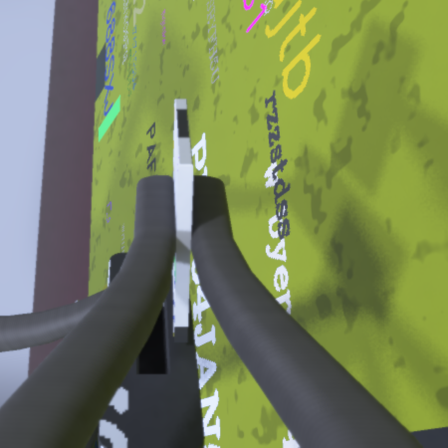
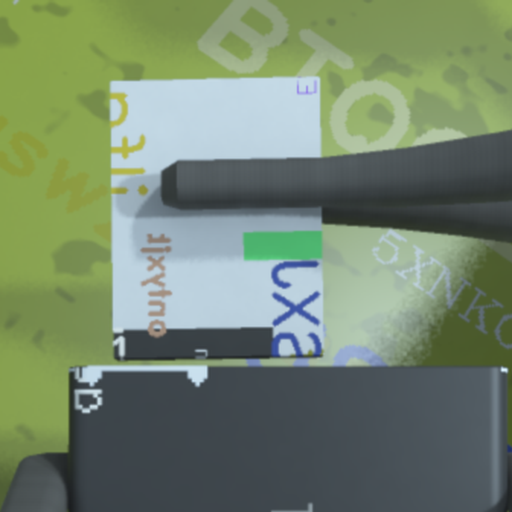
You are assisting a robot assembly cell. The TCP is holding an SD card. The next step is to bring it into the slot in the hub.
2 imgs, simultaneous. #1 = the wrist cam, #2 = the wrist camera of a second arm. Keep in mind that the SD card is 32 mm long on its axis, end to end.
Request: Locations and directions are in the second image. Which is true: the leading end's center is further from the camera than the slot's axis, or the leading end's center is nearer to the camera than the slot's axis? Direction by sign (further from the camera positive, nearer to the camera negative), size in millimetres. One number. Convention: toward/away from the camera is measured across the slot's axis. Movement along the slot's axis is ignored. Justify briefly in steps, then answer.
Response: The second image: leading end at (218, 358), slot at (244, 371)
The first image: leading end at (178, 295), slot at (151, 315)
Let g be the gap along the axis, d the offset away from the second image's camera, and s the offset to the right in the second image
s ≈ -2.9 mm
In the second image it looks 1.5 mm out along the axis: 1.0 g - 0.08 d = 1.5
In the first image it looks 4.7 mm across the axis (right is positive): 1.0 d + 0.03 s = 4.7
Solving: g = 1.9 mm, d = 4.8 mm
Answer: +4.8

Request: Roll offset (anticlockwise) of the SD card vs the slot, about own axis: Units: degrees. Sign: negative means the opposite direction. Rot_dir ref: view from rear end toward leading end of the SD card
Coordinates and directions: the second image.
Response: -1

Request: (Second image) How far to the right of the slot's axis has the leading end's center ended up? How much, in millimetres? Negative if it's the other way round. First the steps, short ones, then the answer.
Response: Leading end at (218, 358), slot at (244, 371)
Gap along the axis ≈ 1.9 mm
Pushed straight in, it lands at (218, 375)
Its miss has a component of 25.8 px to the left
Scale that way ≈ 8.87 px/mm
Offset = 25.8 / 8.87 = 2.9 mm
Answer: -2.9

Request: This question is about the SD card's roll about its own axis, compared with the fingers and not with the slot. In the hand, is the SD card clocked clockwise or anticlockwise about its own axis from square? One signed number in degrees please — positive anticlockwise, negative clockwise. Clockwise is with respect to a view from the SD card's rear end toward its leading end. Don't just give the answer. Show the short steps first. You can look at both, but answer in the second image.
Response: Across its leading end, its midline runs from (114, 360) to (323, 357)
Square in the fingers, that would run from (114, 360) to (323, 357)
So it's rolled about 0°
Answer: 0

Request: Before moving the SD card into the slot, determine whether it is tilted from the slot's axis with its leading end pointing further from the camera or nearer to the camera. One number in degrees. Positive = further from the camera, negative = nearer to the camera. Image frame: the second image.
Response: 0

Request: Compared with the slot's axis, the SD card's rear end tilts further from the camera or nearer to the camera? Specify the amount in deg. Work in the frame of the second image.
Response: 0°

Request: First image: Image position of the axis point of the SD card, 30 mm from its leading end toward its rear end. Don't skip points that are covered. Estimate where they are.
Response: (182, 140)

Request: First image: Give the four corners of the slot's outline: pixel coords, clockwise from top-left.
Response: (138, 268), (162, 268), (167, 372), (138, 372)

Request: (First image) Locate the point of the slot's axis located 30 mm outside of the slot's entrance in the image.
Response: (151, 161)

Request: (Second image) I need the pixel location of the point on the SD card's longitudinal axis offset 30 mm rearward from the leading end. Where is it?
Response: (215, 98)

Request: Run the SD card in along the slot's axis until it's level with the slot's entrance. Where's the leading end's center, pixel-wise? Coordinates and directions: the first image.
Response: (178, 303)
